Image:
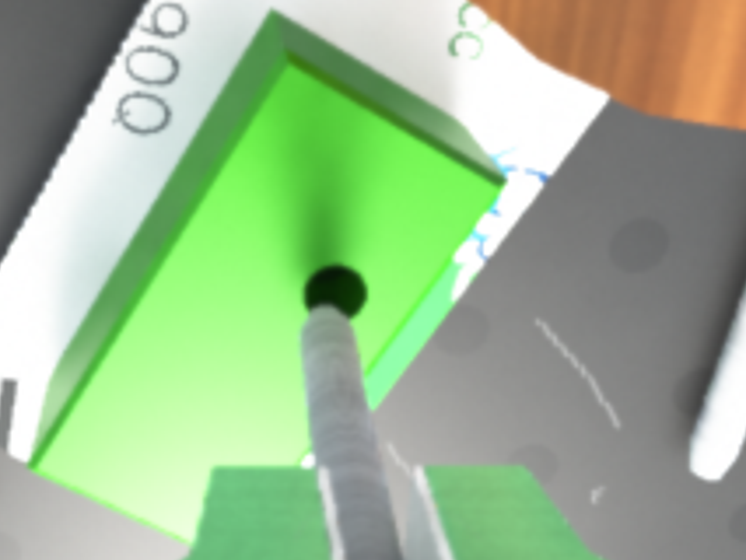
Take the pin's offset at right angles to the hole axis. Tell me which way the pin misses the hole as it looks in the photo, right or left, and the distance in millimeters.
Left, 2 millimeters
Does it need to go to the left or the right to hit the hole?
right
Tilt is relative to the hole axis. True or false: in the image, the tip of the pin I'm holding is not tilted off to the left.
True
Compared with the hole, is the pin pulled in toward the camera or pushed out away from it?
Pushed out
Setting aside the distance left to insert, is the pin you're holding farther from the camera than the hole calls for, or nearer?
Farther
